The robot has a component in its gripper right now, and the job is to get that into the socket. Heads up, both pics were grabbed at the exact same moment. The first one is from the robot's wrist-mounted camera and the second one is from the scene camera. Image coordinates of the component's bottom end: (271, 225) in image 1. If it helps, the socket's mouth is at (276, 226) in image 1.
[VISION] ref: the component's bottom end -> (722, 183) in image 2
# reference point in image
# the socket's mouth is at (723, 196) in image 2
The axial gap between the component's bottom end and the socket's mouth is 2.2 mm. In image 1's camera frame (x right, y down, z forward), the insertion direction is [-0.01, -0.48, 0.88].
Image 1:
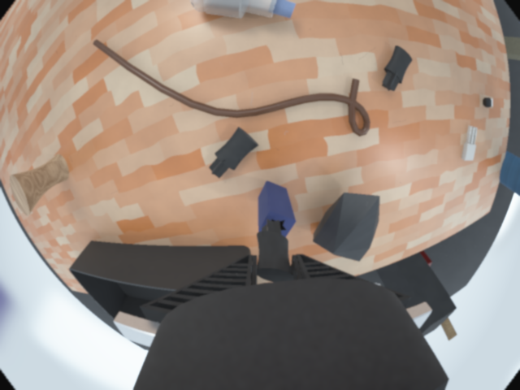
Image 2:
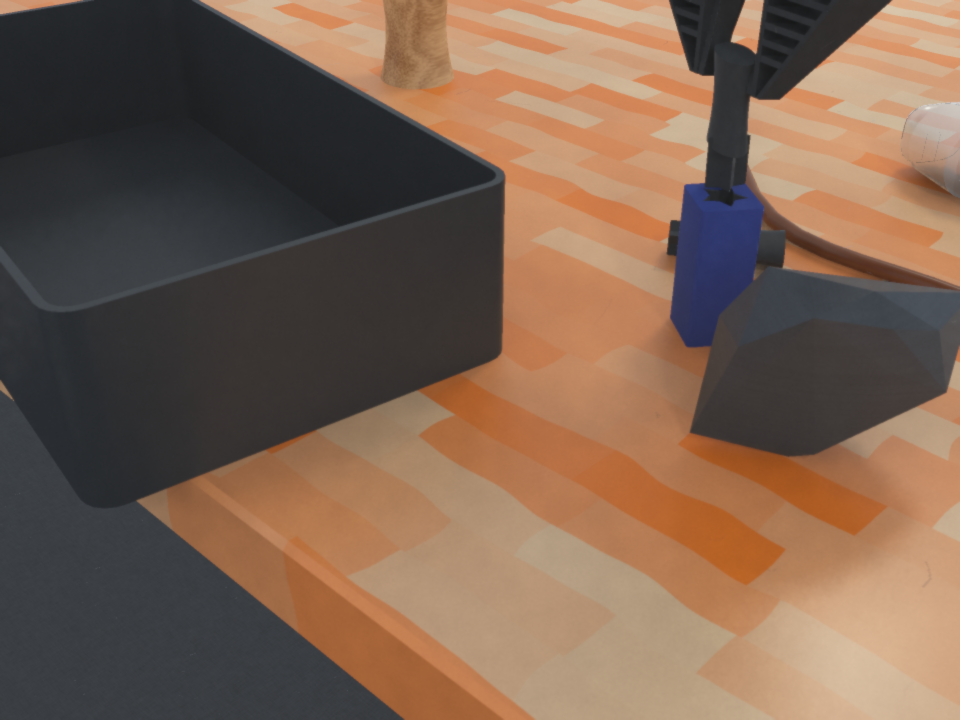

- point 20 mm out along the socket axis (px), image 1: (279, 248)
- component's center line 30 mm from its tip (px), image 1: (274, 261)
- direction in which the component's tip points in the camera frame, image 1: [0.00, -0.50, 0.87]
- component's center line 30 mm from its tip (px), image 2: (732, 85)
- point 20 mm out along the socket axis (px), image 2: (731, 131)
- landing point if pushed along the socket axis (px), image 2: (721, 189)
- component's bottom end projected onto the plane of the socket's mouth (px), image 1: (271, 223)
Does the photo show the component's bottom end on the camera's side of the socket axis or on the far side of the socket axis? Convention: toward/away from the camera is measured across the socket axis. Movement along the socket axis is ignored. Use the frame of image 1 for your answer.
camera's side
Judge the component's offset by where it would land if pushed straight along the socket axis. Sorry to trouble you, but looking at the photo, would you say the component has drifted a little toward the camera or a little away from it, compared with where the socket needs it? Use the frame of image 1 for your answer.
toward
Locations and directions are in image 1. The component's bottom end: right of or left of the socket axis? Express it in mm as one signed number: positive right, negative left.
-3.2
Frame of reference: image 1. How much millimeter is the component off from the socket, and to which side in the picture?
3.2 mm to the left
